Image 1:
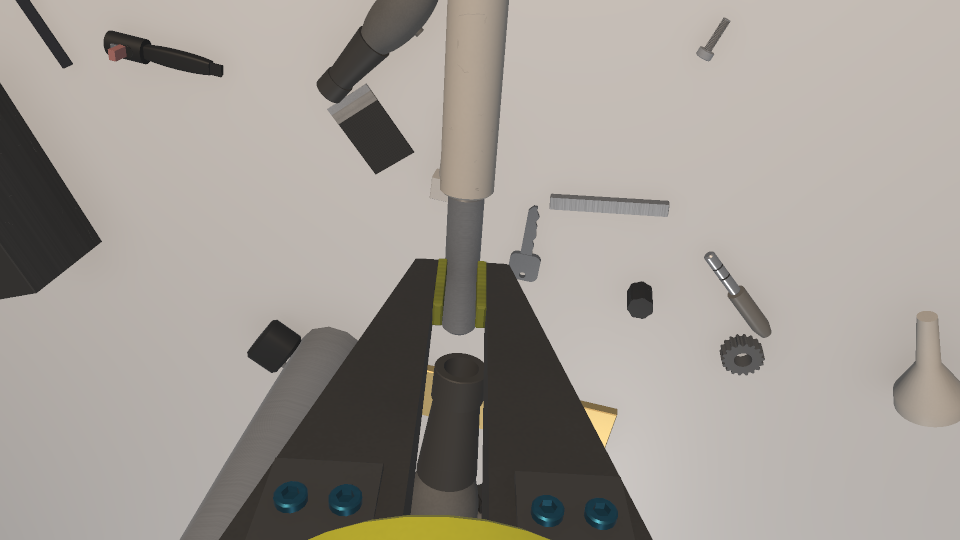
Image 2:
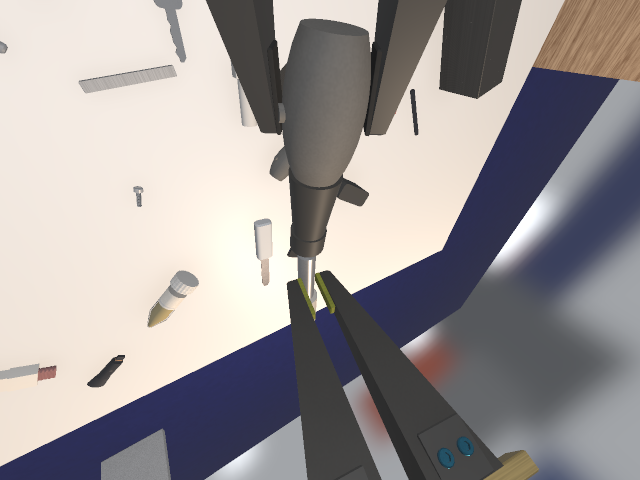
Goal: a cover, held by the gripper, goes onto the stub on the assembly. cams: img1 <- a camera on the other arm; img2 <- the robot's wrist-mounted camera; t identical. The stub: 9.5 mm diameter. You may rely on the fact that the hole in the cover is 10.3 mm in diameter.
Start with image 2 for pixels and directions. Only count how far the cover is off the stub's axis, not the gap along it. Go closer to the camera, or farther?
Farther.
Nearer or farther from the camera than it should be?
nearer
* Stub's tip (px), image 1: (458, 328)
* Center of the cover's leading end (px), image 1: (461, 367)
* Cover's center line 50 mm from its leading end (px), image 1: (442, 497)
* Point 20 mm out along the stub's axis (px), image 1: (455, 384)
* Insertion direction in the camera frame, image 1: [0.07, -0.89, -0.46]
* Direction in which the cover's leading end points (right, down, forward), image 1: [0.13, -0.90, -0.43]
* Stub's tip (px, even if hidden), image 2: (306, 251)
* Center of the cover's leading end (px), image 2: (306, 244)
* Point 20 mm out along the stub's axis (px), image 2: (307, 222)
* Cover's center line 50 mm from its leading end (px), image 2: (320, 141)
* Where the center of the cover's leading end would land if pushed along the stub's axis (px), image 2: (306, 258)
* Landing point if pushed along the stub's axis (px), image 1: (463, 336)
